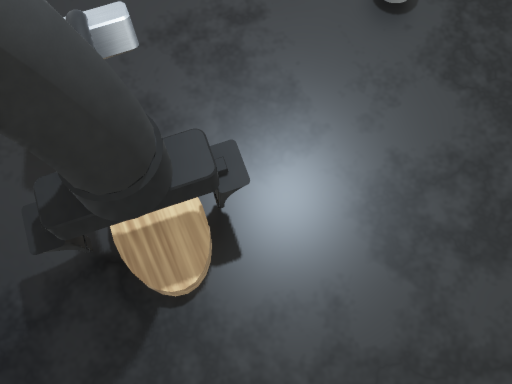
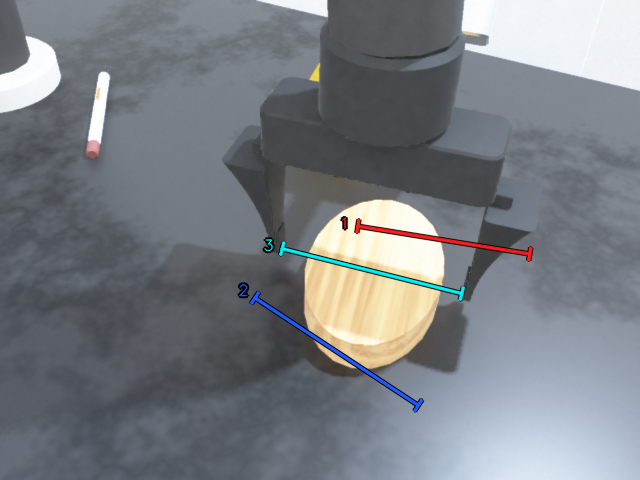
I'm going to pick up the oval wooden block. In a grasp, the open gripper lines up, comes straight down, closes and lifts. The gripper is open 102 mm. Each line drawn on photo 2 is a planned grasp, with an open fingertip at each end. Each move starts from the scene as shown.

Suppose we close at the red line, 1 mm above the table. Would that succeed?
No.

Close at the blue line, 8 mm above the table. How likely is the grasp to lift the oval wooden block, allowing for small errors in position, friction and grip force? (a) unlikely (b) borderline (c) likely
a
